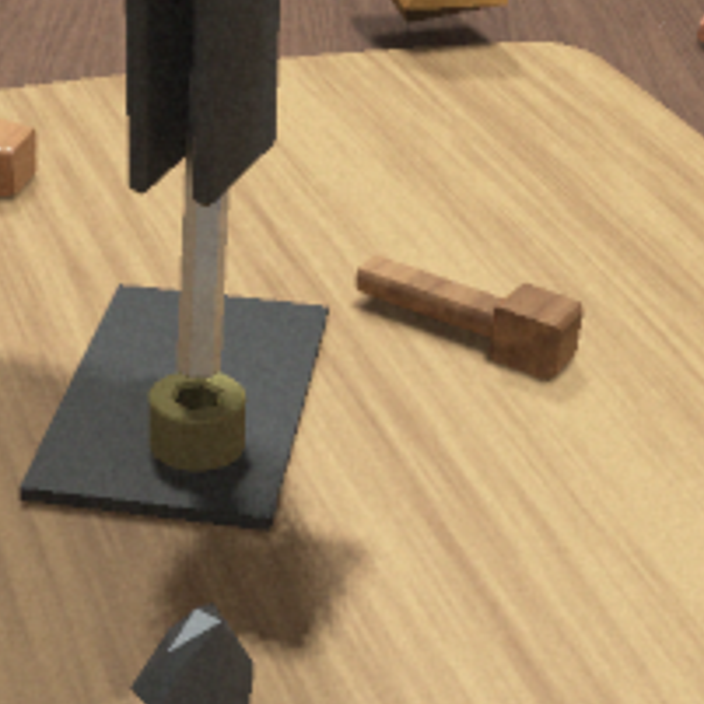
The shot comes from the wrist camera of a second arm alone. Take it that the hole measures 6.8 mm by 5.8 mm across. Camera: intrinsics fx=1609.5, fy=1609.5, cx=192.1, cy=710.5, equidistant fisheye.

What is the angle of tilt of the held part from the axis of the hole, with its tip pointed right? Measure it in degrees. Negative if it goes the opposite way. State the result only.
-2
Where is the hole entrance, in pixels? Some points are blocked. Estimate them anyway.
(197, 394)
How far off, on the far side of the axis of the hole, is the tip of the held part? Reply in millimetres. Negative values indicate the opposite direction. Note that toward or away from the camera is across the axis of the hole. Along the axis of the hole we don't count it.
+0.1
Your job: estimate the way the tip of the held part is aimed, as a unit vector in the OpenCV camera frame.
[-0.04, 0.88, 0.47]
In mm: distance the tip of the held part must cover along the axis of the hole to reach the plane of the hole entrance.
3.6 mm
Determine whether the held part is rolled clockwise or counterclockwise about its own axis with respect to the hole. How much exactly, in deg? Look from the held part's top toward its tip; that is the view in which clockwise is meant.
Unclear from this view: probably between 24 deg clockwise and 11 deg counterclockwise. A closer look or another angle would help.
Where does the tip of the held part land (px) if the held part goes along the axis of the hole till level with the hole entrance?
(198, 394)
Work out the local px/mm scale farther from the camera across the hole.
3.8
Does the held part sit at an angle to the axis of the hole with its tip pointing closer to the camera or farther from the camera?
closer
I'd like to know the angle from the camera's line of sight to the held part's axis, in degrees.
74 deg
